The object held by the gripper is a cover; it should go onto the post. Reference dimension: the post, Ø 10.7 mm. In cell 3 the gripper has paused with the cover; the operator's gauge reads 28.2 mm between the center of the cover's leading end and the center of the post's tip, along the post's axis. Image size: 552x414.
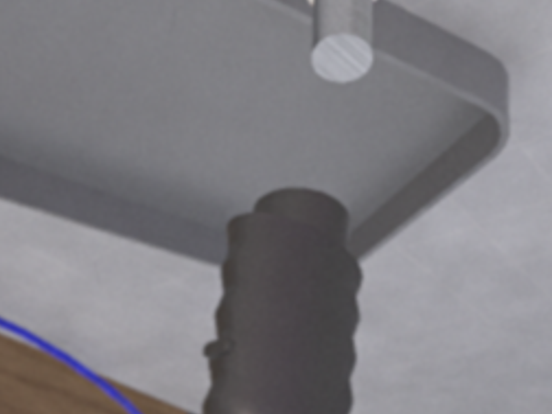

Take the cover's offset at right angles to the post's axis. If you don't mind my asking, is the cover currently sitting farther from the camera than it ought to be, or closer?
farther
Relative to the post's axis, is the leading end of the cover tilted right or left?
right
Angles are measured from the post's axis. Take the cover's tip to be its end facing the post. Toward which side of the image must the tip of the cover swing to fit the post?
Left
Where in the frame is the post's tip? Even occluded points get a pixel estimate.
(342, 58)
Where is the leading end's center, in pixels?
(301, 216)
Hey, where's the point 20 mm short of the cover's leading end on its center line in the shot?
(290, 321)
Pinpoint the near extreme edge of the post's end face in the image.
(343, 33)
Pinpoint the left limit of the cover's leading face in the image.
(252, 212)
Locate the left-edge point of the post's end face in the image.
(311, 58)
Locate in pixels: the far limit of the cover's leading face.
(302, 242)
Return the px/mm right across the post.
5.7
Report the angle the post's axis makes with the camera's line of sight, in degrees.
44
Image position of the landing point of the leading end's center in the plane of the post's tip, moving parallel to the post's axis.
(304, 87)
